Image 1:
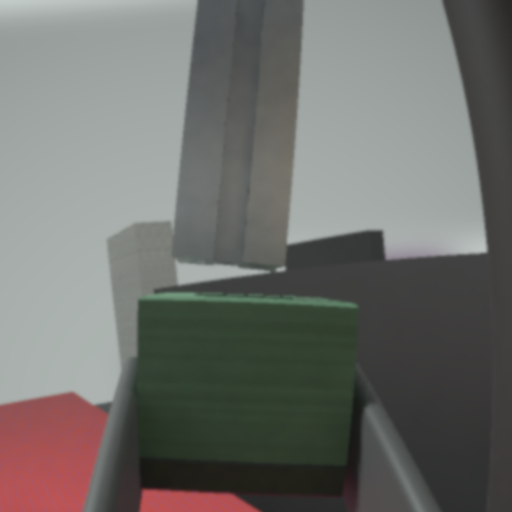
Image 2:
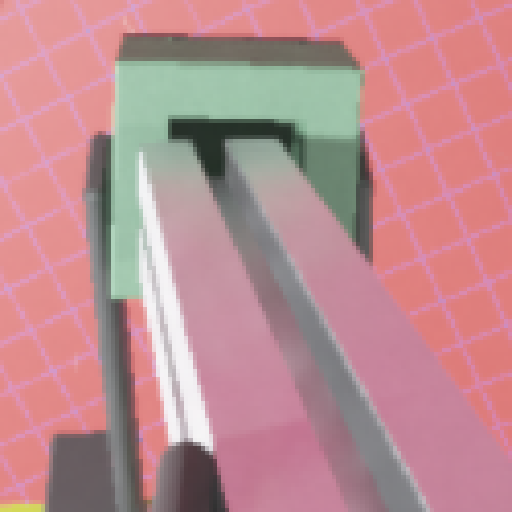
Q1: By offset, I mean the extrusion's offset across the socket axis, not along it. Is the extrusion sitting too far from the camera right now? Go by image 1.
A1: No
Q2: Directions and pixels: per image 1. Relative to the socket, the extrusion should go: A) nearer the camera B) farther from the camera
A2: B
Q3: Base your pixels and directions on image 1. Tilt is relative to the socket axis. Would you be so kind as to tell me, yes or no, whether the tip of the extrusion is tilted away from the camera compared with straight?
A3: No
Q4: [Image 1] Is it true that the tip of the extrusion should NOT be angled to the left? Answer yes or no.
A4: yes
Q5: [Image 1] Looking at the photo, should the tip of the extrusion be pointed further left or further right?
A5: It should be pointed further right.
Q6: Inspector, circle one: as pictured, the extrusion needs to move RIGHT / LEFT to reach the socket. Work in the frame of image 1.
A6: Right
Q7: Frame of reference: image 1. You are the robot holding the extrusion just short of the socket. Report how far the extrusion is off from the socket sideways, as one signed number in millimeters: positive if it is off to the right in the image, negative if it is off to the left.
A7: -3.1 mm
